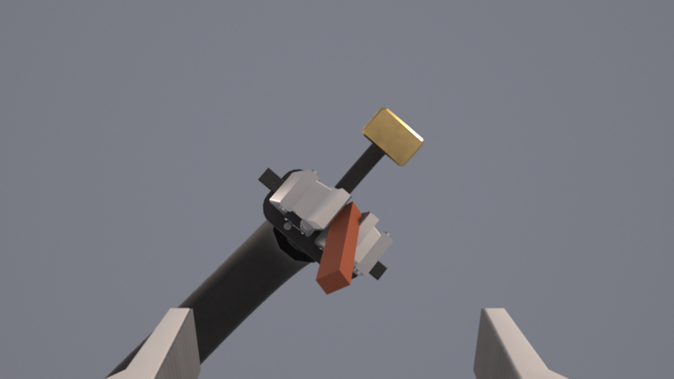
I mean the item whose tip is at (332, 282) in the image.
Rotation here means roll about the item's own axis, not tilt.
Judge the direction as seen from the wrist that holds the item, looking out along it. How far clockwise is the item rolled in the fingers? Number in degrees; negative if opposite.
-20

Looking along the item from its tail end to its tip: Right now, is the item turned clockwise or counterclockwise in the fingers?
Counterclockwise
